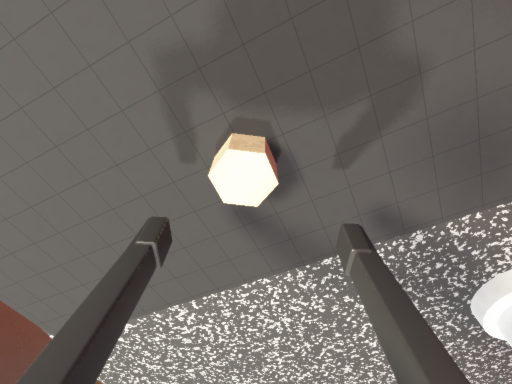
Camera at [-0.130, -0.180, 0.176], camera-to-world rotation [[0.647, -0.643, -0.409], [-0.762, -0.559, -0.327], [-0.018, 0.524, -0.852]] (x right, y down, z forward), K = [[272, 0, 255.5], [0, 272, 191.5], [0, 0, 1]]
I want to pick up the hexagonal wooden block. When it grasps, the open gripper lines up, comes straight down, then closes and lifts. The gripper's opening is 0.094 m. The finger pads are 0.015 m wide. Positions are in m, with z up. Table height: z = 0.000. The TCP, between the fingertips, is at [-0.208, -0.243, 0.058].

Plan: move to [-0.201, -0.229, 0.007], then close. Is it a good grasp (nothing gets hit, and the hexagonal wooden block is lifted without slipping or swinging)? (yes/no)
yes
